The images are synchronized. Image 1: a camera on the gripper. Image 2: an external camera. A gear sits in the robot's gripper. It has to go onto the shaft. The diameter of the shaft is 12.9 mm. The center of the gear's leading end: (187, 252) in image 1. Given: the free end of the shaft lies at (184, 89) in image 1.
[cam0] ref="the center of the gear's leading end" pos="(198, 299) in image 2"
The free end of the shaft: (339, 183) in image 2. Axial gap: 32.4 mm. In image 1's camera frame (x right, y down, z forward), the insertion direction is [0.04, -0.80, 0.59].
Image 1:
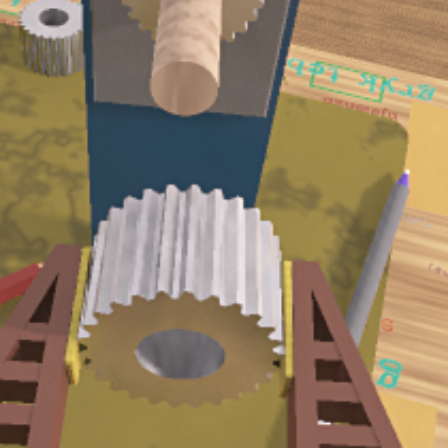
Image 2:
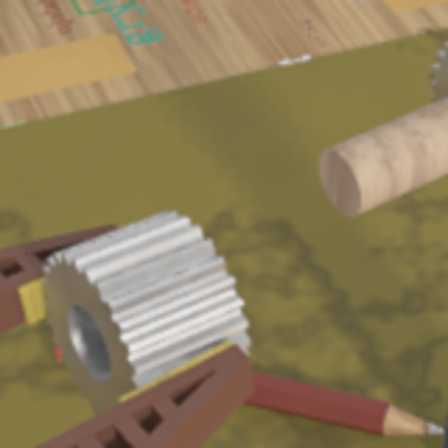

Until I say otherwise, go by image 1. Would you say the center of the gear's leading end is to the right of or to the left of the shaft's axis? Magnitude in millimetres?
3 mm right

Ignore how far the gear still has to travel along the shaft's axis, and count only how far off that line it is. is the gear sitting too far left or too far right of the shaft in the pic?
too far right

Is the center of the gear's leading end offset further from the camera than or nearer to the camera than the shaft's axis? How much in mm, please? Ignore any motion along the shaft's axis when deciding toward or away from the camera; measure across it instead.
9 mm further

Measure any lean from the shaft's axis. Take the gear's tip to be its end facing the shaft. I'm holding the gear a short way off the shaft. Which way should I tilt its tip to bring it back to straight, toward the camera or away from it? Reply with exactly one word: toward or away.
toward

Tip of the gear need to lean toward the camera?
Yes
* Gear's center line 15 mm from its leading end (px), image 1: (182, 321)
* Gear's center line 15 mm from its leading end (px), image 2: (123, 330)
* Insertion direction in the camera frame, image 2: [0.79, -0.41, 0.46]
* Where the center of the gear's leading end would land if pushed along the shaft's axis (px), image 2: (348, 230)
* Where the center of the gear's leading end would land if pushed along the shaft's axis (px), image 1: (195, 126)
